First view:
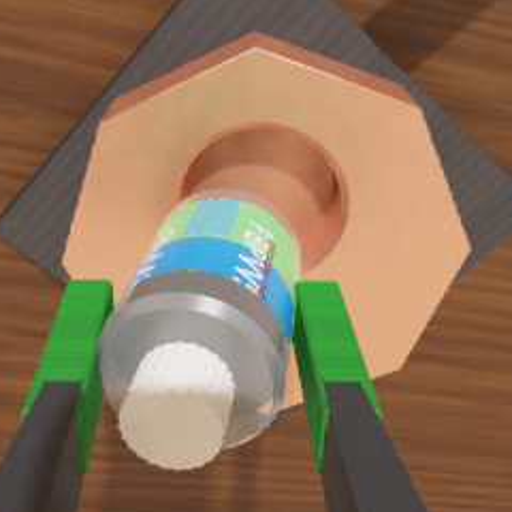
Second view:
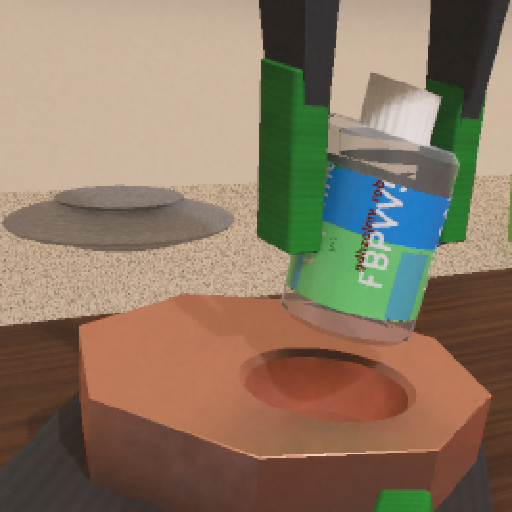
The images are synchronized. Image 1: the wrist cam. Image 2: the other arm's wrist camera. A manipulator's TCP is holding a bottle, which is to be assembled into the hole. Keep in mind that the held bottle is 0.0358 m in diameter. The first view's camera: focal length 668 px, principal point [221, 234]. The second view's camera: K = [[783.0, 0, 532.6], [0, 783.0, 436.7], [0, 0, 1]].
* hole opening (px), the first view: [259, 208]
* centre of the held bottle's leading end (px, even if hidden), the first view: [229, 252]
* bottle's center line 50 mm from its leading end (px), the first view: [186, 379]
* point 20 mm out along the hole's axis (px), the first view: [260, 243]
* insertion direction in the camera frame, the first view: [0.04, -0.45, 0.89]
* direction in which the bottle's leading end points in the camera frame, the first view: [0.17, -0.44, 0.88]
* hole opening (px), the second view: [330, 381]
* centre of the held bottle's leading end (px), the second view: [346, 323]
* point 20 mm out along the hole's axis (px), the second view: [339, 311]
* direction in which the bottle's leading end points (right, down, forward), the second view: [-0.31, 0.89, 0.32]
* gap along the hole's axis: 13.7 mm
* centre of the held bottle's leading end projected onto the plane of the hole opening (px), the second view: [340, 369]
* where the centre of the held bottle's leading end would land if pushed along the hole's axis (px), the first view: [230, 228]
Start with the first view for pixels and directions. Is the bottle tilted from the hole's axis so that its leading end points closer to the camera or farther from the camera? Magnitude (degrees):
0°
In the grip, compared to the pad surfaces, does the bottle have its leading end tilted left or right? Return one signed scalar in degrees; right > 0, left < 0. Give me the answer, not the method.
11
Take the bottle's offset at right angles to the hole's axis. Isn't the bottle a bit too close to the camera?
No
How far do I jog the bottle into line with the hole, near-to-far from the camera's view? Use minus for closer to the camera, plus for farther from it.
-5.8 mm
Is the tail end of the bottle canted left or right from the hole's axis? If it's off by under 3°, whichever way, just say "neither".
left
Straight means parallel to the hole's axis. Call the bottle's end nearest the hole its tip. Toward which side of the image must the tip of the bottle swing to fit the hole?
Left
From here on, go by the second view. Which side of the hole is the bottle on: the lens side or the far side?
the far side
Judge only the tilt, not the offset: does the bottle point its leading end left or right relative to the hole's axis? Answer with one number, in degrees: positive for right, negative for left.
-6
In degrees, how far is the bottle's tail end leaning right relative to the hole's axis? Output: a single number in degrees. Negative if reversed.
6
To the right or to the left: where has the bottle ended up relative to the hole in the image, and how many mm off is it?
To the right, 2.1 mm
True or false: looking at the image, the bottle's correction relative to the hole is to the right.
False
